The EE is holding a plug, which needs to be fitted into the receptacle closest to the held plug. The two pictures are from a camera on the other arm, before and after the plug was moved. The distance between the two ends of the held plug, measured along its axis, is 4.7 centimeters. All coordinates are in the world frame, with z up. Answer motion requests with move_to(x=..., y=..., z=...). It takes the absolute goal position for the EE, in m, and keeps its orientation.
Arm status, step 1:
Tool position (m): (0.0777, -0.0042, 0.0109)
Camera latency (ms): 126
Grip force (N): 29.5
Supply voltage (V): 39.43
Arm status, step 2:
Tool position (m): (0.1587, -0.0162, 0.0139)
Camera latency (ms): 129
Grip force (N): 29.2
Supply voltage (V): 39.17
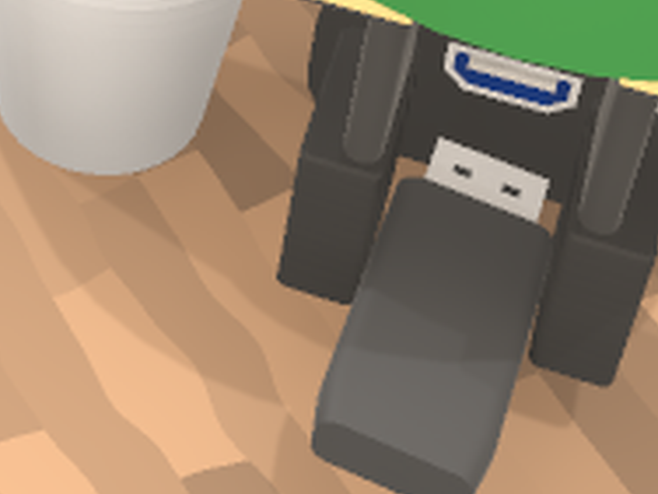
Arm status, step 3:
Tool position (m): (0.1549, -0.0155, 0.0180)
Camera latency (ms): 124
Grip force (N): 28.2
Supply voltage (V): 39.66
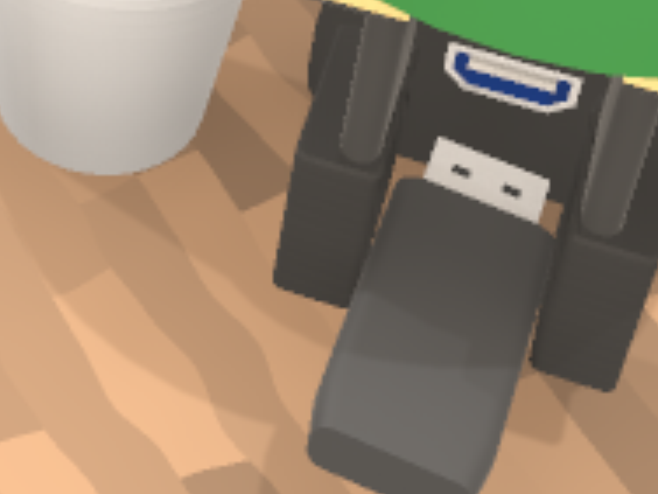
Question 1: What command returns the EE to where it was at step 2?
move_to(x=0.1587, y=-0.0162, z=0.0139)
